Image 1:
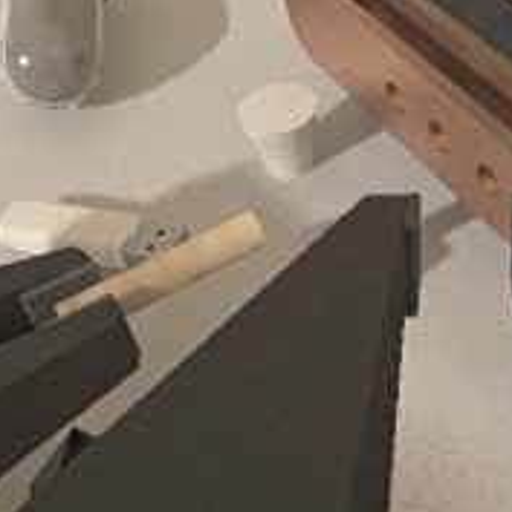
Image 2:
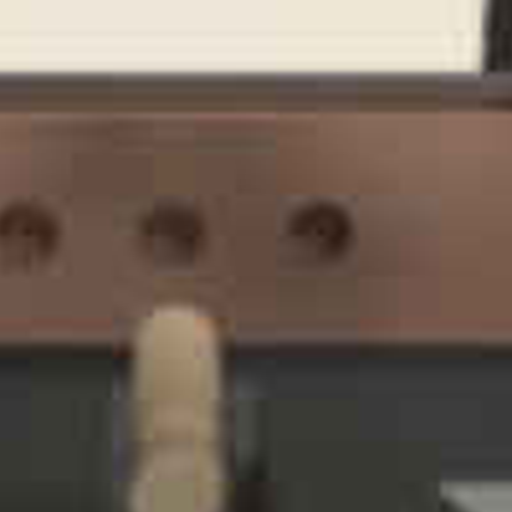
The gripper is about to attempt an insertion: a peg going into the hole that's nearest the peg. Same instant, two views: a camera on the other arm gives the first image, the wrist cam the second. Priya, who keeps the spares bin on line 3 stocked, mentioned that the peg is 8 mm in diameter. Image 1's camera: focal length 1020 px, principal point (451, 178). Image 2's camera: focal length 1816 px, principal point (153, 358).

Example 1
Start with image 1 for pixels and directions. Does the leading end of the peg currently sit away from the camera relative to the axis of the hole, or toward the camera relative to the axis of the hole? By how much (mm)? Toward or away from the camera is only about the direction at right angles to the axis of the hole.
0 mm
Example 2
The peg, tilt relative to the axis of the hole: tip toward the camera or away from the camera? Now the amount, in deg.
0 deg
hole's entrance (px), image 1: (439, 138)
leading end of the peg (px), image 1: (256, 228)
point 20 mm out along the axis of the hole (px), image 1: (361, 176)
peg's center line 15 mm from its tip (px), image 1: (188, 262)
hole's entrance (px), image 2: (172, 235)
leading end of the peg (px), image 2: (175, 344)
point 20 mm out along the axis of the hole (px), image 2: (174, 278)
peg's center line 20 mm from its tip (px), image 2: (178, 412)
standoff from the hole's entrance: 45 mm
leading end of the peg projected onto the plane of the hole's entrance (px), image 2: (171, 235)
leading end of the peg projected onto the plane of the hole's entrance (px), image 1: (439, 138)
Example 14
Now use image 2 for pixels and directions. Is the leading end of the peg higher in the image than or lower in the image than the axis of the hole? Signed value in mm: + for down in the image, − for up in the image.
0
